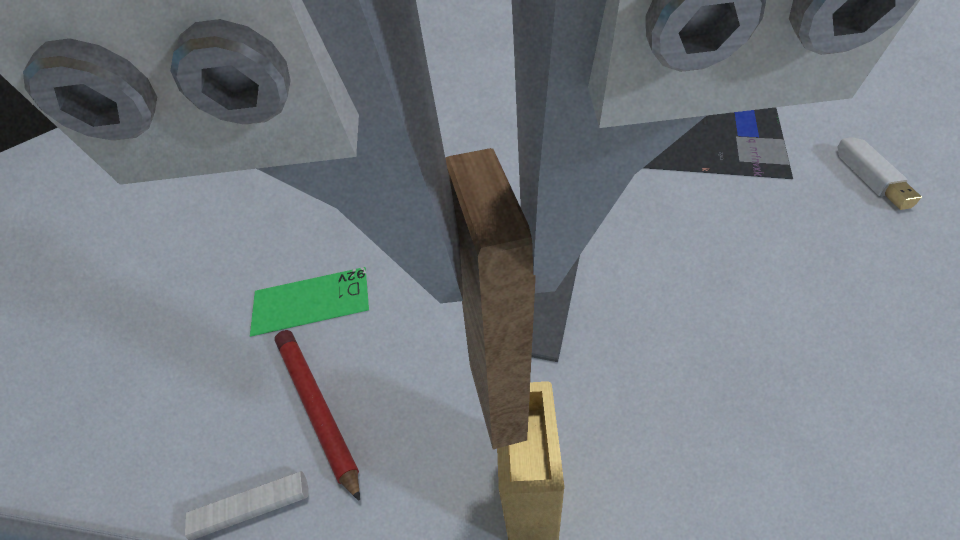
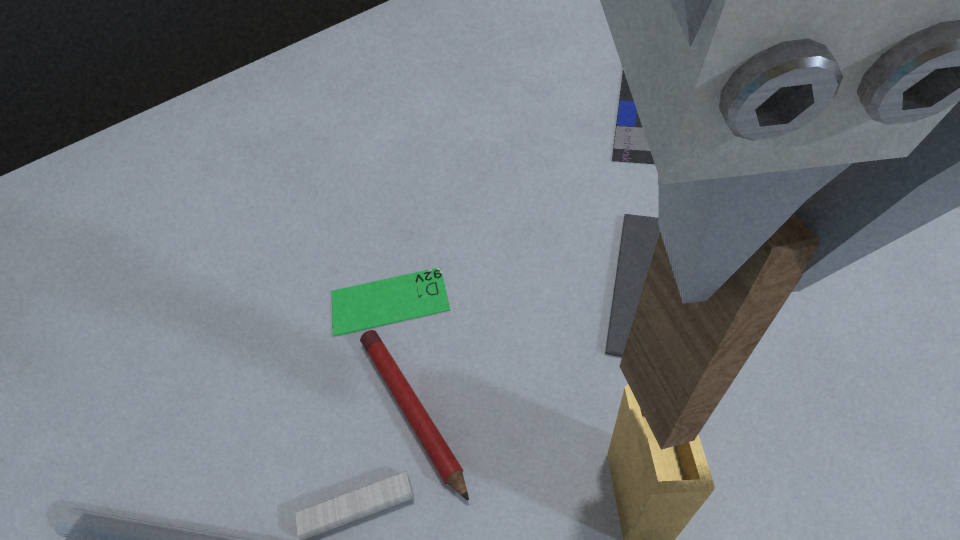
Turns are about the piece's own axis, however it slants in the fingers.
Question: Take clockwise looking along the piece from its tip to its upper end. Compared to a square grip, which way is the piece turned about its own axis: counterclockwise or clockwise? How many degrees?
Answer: Clockwise, 10.8 deg
